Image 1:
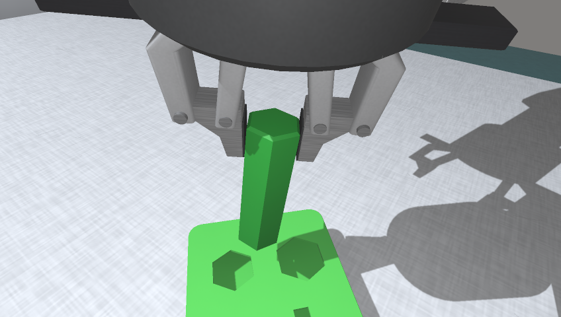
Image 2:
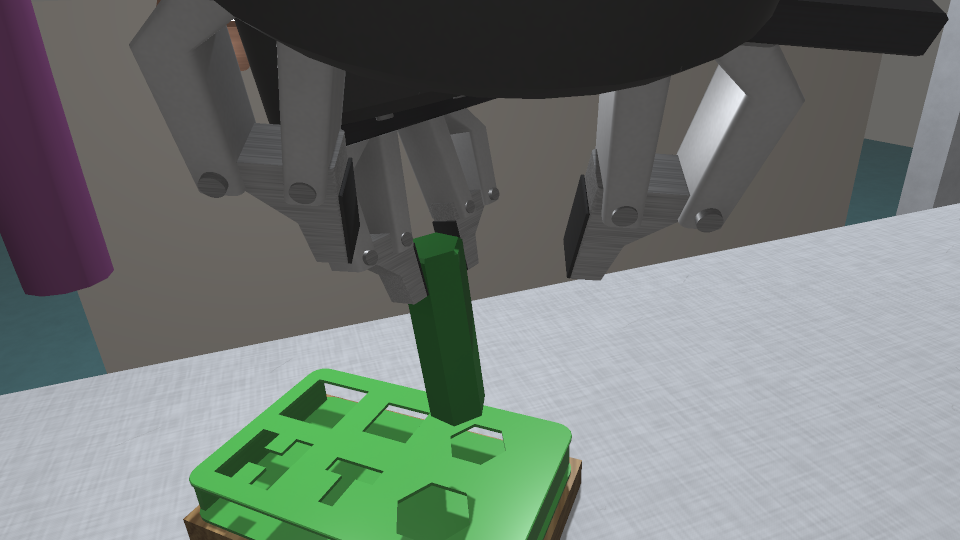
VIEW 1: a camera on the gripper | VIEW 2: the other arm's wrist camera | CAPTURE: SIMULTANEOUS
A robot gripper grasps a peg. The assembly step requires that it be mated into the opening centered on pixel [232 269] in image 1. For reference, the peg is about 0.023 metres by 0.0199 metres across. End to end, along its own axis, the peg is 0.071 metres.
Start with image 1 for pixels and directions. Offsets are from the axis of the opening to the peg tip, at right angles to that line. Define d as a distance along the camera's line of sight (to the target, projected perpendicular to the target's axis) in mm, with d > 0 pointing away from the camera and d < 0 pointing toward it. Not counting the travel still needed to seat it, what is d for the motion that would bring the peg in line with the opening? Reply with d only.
-1.4
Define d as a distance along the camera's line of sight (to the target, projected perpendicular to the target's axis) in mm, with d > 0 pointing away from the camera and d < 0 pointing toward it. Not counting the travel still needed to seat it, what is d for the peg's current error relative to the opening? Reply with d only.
1.4
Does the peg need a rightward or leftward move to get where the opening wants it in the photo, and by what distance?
Leftward, 15.5 mm
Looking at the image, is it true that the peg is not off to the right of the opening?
No
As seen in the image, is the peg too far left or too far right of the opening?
Too far right
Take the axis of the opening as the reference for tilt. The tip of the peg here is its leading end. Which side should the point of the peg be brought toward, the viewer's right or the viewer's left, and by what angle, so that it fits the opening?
The viewer's right, 5°
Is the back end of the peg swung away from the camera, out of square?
No
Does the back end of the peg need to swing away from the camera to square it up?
Yes
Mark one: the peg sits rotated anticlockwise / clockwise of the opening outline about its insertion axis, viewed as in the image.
clockwise
